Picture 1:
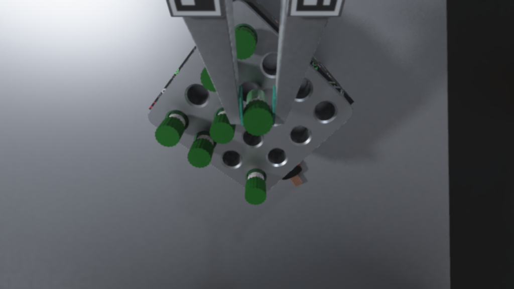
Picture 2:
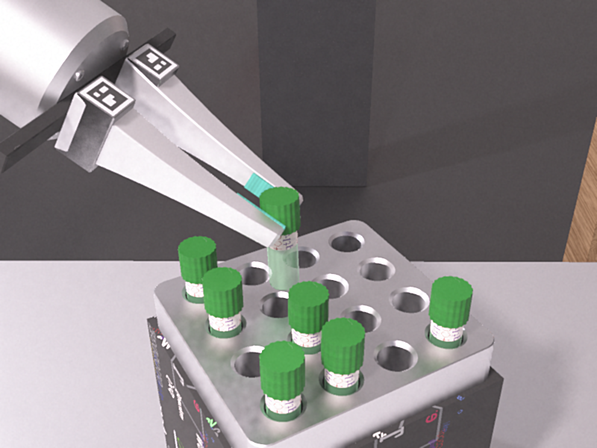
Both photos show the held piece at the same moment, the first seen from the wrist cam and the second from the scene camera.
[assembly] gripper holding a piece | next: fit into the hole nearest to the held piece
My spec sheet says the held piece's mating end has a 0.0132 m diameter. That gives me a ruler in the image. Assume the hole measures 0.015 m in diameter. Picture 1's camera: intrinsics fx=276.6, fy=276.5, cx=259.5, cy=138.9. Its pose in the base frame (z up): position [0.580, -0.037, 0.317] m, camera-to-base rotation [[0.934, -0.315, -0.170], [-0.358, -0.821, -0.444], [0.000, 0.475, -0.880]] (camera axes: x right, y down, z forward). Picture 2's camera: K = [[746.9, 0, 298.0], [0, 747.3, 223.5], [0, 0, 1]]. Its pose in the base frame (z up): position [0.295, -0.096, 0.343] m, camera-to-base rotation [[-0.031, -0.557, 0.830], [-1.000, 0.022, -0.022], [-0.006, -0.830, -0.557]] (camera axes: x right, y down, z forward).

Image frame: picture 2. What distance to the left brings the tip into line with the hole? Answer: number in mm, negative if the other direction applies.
2.7

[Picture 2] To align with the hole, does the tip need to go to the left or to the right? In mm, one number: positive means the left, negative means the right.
2.7

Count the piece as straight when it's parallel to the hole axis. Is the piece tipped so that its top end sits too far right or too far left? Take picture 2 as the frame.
left

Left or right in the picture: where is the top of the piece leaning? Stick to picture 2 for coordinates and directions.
Left

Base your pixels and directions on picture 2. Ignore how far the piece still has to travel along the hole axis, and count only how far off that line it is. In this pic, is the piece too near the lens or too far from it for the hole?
Too far
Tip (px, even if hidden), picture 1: (256, 97)
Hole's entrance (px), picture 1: (248, 92)
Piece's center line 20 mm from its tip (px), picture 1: (257, 107)
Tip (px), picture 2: (284, 282)
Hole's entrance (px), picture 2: (278, 304)
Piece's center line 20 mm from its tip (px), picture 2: (282, 244)
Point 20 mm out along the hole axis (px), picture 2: (277, 268)
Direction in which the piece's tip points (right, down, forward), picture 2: [0.04, 0.85, 0.52]
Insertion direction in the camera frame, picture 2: [0.01, 0.83, 0.56]
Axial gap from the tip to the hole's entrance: 8.3 mm
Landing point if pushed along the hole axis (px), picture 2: (284, 297)
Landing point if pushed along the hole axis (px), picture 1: (256, 93)

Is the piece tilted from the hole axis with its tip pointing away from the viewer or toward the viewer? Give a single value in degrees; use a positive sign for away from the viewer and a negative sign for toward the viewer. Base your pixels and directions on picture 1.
3

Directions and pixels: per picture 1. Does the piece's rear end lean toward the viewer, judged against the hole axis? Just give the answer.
Yes
